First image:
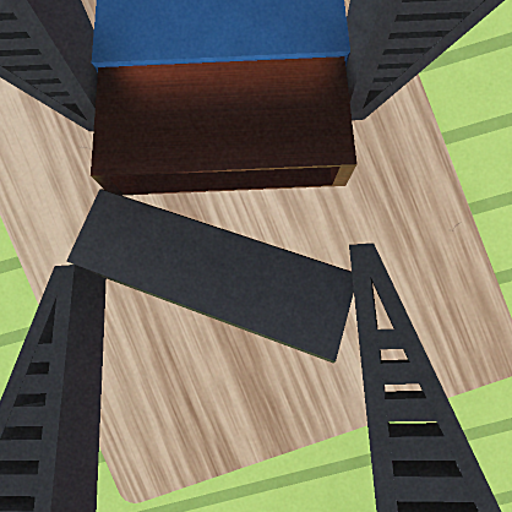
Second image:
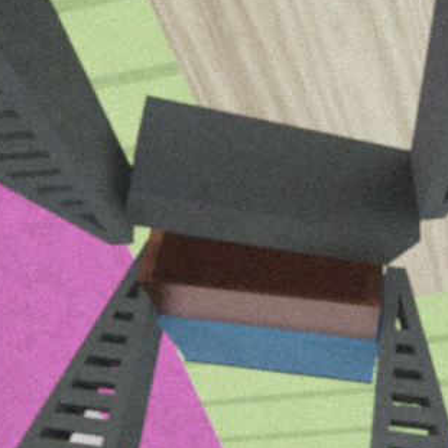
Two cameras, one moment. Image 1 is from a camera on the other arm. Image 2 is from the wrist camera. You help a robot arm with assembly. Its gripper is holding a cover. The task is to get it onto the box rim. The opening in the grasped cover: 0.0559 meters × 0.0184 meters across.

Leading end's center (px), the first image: (229, 238)
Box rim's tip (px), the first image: (225, 181)
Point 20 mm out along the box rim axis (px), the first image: (228, 275)
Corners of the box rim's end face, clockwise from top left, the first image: (90, 175), (357, 164), (345, 186), (111, 196)
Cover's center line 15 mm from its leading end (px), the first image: (205, 305)
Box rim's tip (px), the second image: (262, 257)
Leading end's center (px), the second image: (264, 202)
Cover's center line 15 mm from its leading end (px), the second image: (284, 173)
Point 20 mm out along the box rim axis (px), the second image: (253, 218)
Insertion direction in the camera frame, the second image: [0.04, 0.49, 0.87]
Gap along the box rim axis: 11.1 mm
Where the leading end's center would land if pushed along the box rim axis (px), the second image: (268, 224)
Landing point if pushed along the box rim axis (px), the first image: (227, 190)
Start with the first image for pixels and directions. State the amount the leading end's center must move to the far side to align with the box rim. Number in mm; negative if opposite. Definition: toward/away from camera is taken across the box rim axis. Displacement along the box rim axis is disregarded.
-8.5
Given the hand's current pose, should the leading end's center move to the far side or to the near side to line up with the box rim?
Near side
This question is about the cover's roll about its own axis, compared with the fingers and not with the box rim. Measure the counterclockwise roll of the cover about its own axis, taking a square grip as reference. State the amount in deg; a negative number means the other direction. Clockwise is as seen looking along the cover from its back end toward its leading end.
-6.8
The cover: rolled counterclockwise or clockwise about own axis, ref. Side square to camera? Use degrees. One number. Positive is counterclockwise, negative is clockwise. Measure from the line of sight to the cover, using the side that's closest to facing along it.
12.0
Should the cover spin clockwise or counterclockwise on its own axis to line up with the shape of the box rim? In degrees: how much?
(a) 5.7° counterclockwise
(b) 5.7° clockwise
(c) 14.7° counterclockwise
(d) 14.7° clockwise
b
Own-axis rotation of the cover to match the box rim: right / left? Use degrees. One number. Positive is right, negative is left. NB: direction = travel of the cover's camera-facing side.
5.7
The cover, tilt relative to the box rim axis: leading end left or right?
Right
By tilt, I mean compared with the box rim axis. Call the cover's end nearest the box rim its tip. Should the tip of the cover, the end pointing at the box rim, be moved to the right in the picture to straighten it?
No
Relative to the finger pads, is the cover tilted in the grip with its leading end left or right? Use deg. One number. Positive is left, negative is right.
-20.7
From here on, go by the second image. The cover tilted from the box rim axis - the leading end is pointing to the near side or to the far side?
Far side
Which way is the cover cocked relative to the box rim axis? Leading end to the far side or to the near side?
Far side
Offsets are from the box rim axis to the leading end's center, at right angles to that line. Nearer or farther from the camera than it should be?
farther
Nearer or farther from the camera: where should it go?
nearer
